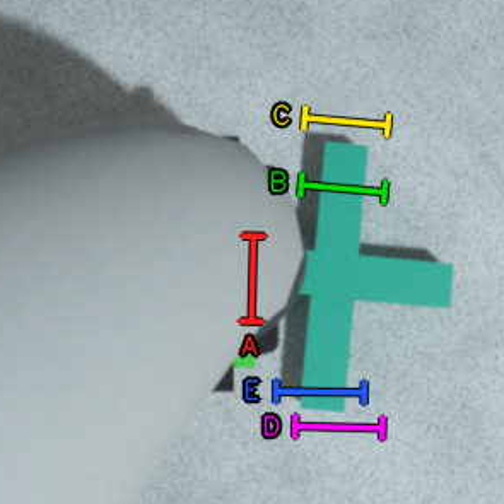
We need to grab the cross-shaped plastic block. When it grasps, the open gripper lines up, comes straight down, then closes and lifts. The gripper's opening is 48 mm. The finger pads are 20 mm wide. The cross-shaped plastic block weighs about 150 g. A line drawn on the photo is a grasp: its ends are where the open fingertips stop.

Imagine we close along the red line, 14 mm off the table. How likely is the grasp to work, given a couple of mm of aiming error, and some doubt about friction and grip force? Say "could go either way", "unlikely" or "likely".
likely
